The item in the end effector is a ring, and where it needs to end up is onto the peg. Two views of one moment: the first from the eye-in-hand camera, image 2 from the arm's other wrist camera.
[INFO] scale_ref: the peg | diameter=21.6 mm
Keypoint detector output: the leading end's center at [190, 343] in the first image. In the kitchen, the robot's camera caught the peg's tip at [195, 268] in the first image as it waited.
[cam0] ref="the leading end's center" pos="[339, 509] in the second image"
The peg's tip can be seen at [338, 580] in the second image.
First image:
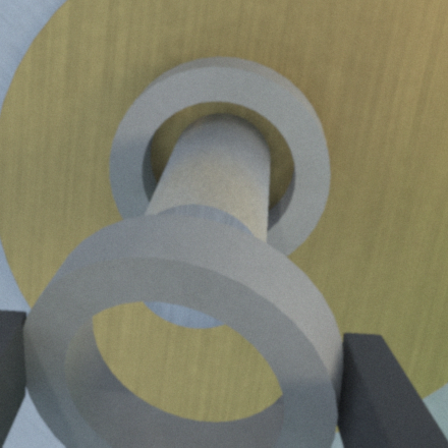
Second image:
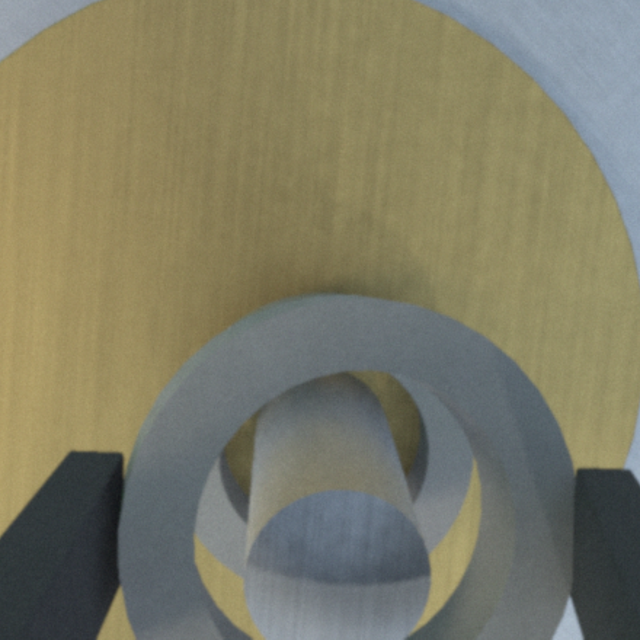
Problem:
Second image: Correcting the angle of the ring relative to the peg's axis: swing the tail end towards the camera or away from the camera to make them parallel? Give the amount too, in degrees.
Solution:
8° away
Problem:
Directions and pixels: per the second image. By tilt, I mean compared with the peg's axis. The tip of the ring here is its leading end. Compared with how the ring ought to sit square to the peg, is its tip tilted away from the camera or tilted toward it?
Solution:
Away from the camera
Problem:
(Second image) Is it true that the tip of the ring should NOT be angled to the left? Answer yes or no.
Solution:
yes
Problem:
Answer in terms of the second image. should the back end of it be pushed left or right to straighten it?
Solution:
left
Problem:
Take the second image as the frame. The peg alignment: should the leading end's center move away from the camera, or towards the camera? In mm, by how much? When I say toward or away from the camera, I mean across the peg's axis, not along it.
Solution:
10 mm away
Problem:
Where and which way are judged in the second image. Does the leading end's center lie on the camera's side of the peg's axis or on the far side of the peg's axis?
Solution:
camera's side
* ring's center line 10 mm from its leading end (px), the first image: [173, 388]
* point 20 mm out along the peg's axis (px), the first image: [179, 337]
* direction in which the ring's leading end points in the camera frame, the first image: [0.25, -0.44, 0.86]
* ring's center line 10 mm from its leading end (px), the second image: [357, 532]
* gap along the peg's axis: 5 mm
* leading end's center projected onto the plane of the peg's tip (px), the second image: [337, 492]
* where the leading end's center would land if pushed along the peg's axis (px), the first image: [194, 326]
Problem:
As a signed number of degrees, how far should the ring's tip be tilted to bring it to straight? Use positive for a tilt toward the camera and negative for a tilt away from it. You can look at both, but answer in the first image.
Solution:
-10°
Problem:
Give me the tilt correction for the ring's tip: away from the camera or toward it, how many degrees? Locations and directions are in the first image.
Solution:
Away from the camera, 10°
